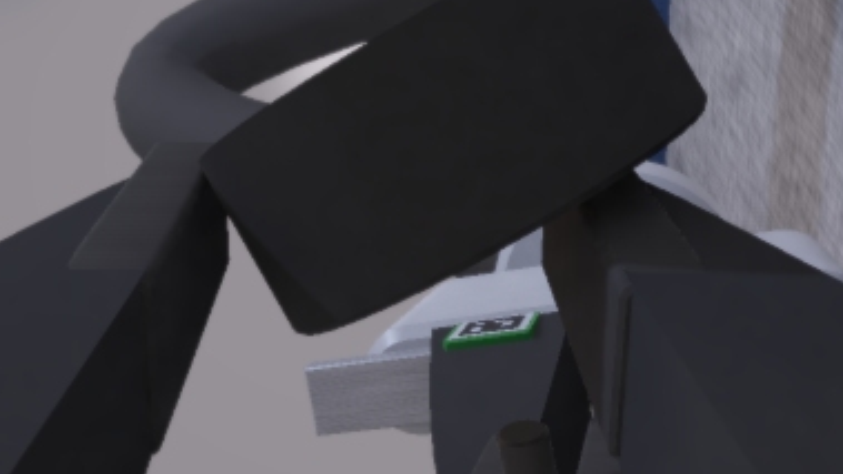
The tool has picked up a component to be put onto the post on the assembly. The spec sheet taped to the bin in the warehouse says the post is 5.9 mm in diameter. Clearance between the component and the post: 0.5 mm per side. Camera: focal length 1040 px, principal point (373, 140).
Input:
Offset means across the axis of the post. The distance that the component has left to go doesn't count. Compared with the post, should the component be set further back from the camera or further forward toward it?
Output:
Further forward

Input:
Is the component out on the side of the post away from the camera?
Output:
Yes

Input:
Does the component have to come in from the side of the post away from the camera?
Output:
Yes

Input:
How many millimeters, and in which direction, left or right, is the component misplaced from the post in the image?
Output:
1.9 mm, right

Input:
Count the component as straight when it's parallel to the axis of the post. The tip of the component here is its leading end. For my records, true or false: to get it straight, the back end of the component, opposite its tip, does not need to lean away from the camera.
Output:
True

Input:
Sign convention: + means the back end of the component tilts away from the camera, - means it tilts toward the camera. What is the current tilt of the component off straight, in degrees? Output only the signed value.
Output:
+9.3

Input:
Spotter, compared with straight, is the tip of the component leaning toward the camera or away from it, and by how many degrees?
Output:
Toward the camera, 9.3°

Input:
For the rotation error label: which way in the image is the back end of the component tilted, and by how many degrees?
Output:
Left, 19.2°
